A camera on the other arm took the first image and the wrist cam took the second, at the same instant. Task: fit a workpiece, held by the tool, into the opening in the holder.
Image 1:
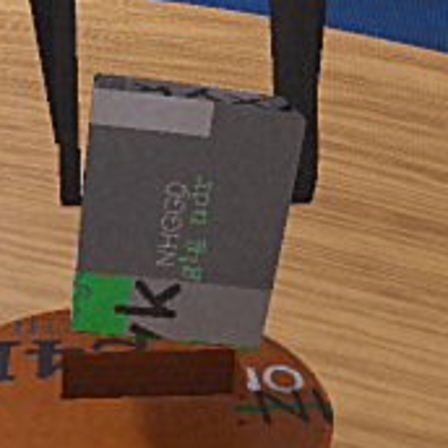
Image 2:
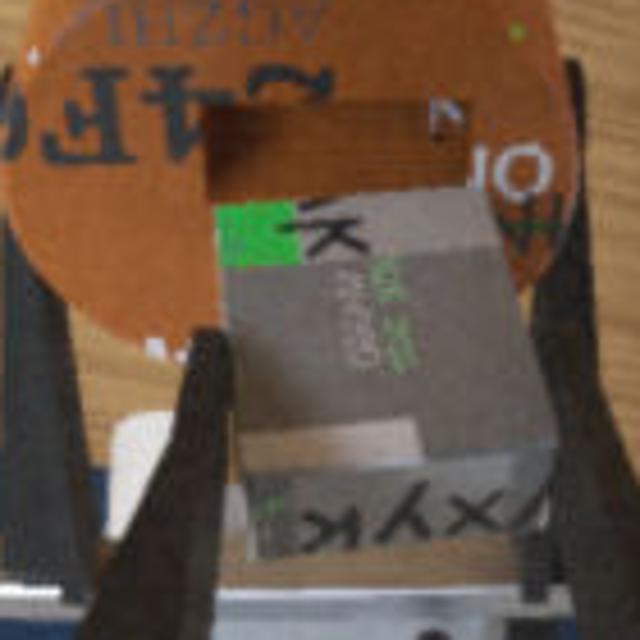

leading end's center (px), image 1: (162, 322)
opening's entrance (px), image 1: (152, 372)
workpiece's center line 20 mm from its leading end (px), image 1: (184, 176)
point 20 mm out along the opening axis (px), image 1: (153, 237)
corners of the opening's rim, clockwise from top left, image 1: (61, 353), (235, 348), (250, 394), (60, 399)
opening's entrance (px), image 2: (336, 154)
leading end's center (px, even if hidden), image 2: (347, 239)
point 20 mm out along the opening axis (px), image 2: (338, 305)
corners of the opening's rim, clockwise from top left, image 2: (198, 103), (472, 100), (466, 202), (206, 205)
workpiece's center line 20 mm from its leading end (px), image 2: (381, 404)
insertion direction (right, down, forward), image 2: [0.00, -0.68, 0.73]
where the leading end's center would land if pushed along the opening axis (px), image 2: (346, 174)
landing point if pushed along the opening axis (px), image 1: (161, 382)
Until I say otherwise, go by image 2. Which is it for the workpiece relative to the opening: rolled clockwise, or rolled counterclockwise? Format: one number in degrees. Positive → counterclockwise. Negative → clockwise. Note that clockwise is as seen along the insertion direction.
-1
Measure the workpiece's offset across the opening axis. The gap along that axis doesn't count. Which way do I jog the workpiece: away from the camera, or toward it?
toward
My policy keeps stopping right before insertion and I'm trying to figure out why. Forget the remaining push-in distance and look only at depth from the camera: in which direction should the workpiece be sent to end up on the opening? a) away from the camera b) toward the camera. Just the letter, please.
b
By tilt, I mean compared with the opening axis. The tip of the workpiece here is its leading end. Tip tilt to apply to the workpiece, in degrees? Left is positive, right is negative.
-7°
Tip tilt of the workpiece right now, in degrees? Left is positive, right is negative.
+7°
